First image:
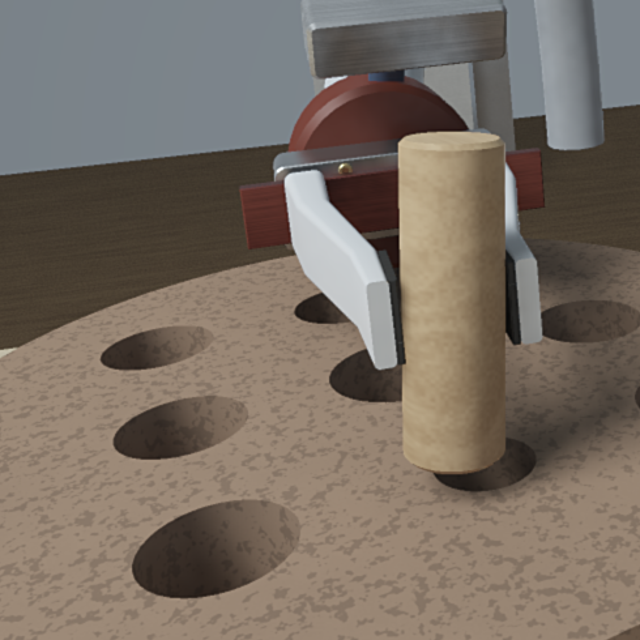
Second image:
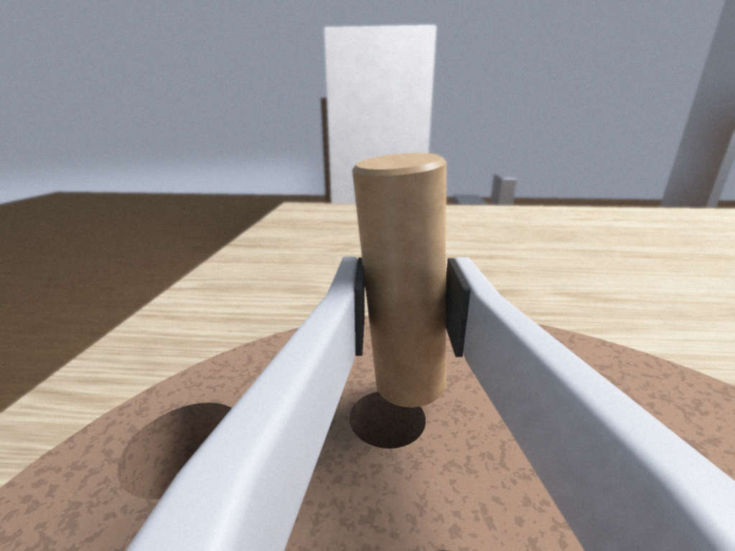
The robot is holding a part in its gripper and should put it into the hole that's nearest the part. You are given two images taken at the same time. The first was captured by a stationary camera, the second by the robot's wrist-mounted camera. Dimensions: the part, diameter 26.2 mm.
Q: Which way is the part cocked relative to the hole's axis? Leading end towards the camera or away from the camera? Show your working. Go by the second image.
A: Leading end at [410, 383]
50 mm back along its center line: [403, 263]
If it were straight, that would be at [417, 259]
The difference has a component of 3.7 px towards the camera
At about 1.12 px/mm, that's 3.7 / 1.12 = 3.3 mm
Its rear end leans asin(3.3 / 50) = 4° that way, so its leading end points away from the camera
So: Away

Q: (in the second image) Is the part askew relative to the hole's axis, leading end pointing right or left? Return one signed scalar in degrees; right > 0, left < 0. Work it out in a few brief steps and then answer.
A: Leading end at [410, 383]
50 mm back along its center line: [403, 263]
If it were straight, that would be at [417, 259]
The difference has a component of 13.8 px left
At about 3.14 px/mm, that's 13.8 / 3.14 = 4.4 mm
Its rear end leans asin(4.4 / 50) = 5° that way, so its leading end points right
So: 5

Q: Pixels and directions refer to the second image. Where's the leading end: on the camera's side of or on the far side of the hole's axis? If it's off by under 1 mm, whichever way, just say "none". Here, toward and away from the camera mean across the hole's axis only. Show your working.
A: The second image: leading end at [410, 383], hole at [387, 417]
The first image: leading end at [454, 453], hole at [484, 462]
Let g be the gap along the axis, d the offset away from the second image's camera, and s the offset to the right in the second image
s ≈ 8.1 mm
In the second image it looks 12.4 mm out along the axis: 0.71 g + 0.7 d - 0.03 s = 12.4
In the first image it looks 3.1 mm out along the axis: 0.87 g - 0.49 d - 0.04 s = 3.1
Solving: g = 9.0 mm, d = 9.0 mm
So: Far side

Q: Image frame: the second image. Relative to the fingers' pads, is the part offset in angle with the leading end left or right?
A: Right
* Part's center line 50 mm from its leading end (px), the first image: [452, 264]
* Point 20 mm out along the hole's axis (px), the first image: [478, 394]
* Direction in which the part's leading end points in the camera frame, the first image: [0.00, 0.99, 0.14]
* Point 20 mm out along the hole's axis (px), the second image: [388, 372]
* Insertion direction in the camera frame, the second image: [0.00, 0.92, 0.39]
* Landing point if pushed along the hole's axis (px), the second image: [409, 401]
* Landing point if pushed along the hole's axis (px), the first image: [457, 484]

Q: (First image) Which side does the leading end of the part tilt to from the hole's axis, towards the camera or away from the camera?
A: Towards

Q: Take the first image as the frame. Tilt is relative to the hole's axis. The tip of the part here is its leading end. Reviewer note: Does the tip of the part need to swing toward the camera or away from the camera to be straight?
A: The tip needs to swing 4° away from the camera.

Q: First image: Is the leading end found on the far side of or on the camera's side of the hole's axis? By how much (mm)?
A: Camera's side, 9.3 mm

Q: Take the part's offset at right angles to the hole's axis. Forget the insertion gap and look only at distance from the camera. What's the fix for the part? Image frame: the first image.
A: Move it away from the camera.

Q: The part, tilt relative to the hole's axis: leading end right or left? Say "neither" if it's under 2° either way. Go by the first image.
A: Left

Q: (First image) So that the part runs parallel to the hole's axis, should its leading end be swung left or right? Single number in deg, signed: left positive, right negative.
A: -5
